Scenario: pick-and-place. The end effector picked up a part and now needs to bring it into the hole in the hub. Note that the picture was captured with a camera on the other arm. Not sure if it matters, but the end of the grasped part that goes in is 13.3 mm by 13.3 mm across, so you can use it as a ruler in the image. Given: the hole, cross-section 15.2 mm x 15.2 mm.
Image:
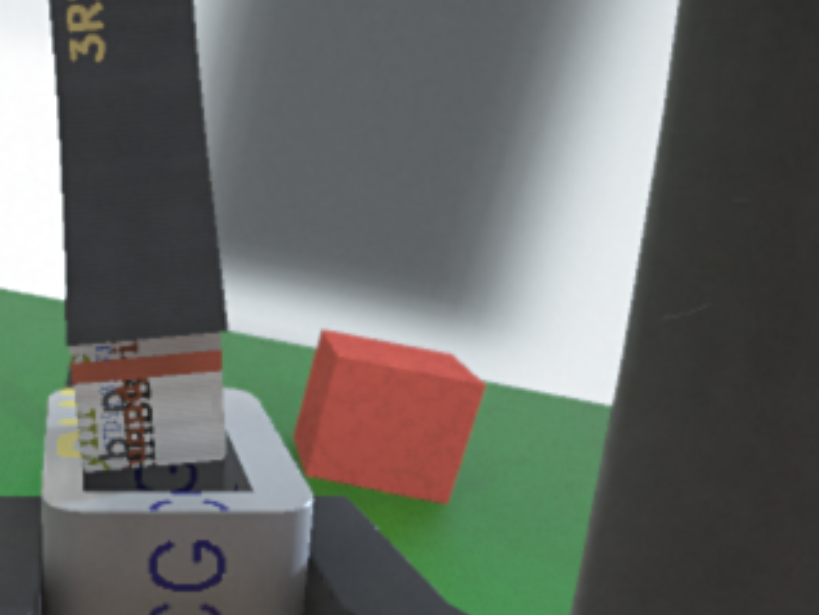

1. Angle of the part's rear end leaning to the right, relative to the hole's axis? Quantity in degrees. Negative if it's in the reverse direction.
-6
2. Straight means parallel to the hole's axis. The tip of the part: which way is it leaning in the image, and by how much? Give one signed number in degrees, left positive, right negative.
-6°
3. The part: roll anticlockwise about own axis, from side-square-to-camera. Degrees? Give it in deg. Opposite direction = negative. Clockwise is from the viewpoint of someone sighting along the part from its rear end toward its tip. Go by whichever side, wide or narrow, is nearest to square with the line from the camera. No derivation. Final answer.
+3
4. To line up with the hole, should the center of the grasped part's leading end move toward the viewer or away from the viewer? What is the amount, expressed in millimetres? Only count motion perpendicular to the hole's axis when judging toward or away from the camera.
Toward, 3 mm
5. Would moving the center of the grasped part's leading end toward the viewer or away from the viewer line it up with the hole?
Toward
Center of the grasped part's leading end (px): (148, 440)
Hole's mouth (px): (160, 458)
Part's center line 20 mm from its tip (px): (133, 240)
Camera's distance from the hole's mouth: 8.8 cm
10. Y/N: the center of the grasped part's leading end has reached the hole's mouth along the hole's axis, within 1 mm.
Yes
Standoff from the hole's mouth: 1 mm
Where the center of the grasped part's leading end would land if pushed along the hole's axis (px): (148, 447)
